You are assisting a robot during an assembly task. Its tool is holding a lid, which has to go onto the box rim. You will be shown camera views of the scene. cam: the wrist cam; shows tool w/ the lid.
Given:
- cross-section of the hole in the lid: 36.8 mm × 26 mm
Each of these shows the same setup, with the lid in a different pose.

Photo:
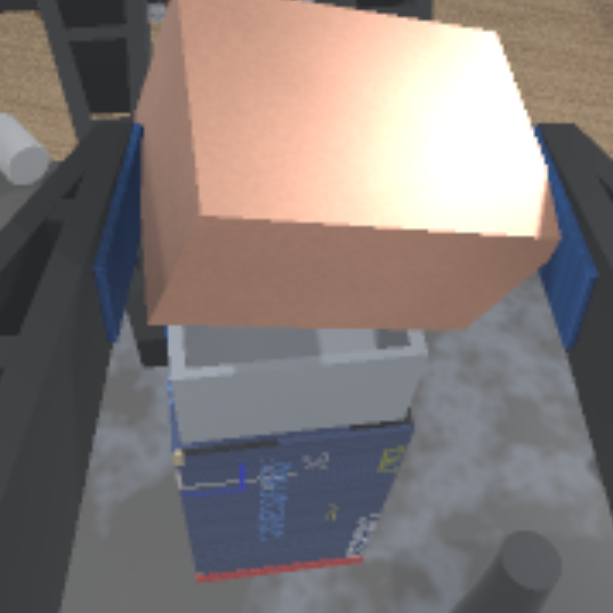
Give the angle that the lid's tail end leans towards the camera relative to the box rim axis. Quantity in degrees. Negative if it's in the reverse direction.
1
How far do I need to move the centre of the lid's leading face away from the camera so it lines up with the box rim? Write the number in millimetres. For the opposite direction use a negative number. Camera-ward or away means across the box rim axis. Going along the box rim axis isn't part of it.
0
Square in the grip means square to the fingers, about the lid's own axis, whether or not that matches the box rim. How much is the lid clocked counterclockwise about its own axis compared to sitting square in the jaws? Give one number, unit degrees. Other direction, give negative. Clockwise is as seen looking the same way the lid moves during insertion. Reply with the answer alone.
9
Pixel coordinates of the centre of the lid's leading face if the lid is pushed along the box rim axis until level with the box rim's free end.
[291, 287]

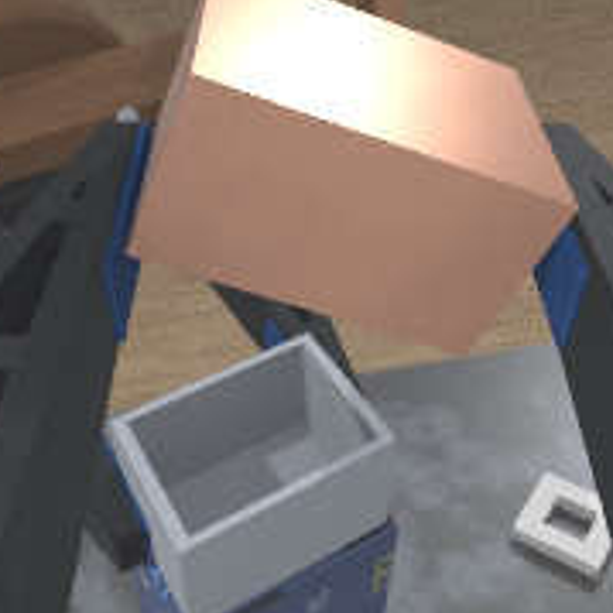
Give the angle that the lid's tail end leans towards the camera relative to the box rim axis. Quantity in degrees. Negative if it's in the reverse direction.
-2
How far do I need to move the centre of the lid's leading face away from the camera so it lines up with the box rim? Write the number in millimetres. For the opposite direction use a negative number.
-4
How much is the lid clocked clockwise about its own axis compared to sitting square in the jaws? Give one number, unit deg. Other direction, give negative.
0
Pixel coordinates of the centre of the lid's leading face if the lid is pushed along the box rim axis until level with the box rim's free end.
[297, 405]

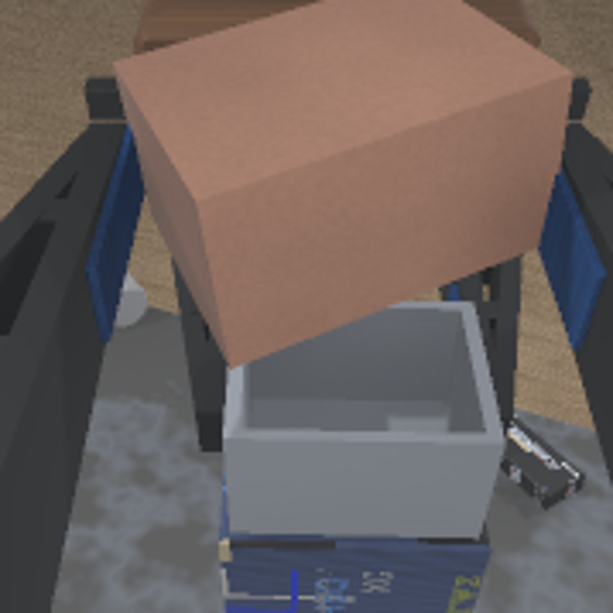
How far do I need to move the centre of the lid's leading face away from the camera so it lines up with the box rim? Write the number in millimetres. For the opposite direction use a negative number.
-5
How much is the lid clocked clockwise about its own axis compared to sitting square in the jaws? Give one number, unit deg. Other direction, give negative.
-25
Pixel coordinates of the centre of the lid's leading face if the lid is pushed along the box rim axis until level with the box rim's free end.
[332, 336]

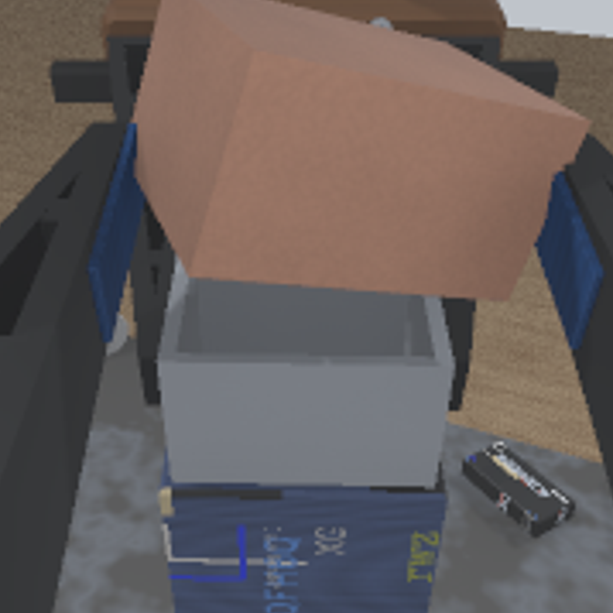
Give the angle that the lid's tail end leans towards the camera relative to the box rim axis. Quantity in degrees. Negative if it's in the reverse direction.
-13
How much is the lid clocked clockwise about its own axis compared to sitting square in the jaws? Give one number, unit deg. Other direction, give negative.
-23
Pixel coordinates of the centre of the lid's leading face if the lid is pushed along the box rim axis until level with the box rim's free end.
[307, 296]

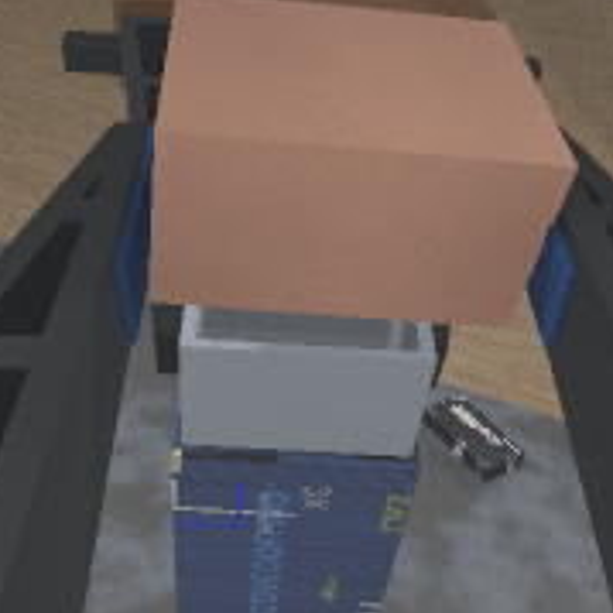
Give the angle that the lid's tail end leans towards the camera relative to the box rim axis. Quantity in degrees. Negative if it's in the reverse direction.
0
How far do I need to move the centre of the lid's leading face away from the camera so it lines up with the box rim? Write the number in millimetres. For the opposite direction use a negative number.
8
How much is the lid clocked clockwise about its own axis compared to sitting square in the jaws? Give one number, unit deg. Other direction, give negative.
-2
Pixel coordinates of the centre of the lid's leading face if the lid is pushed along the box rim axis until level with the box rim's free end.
[309, 329]

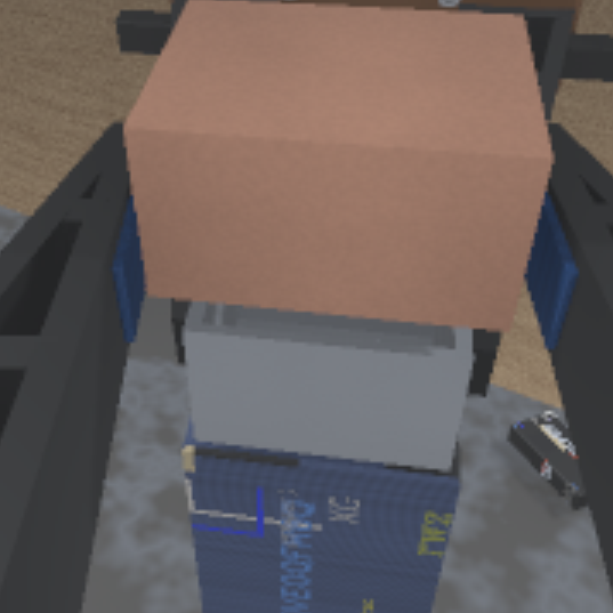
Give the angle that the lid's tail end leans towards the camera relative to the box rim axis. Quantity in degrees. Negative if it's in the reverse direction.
0
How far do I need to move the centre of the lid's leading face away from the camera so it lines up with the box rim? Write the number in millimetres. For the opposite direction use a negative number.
0
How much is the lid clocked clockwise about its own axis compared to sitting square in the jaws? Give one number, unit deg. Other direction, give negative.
7
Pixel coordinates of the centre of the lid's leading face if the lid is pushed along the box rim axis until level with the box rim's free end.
[332, 276]

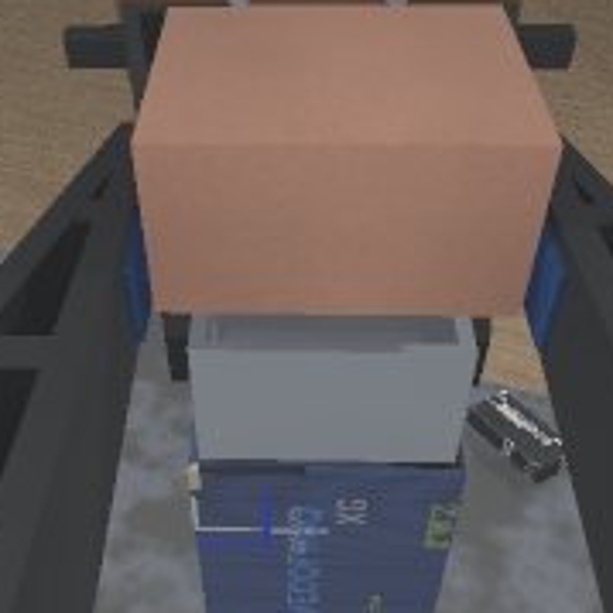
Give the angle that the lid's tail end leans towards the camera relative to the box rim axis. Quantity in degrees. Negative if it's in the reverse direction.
0
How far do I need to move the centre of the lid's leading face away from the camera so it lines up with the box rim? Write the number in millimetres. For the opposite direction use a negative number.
0
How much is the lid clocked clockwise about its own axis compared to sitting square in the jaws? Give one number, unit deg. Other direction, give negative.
0
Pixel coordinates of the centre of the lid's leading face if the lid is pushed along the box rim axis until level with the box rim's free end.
[329, 281]

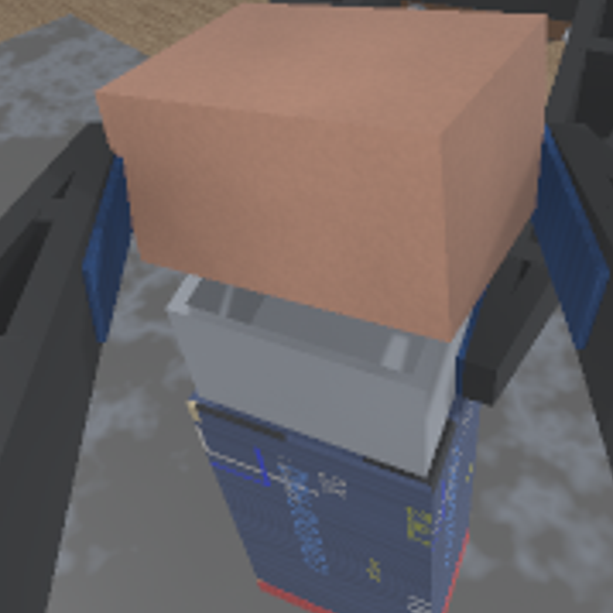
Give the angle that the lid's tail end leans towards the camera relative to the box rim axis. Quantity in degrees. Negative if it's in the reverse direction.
-16
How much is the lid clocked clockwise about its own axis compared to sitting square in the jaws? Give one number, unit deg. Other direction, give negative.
31
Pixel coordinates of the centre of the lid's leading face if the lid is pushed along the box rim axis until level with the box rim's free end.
[345, 271]
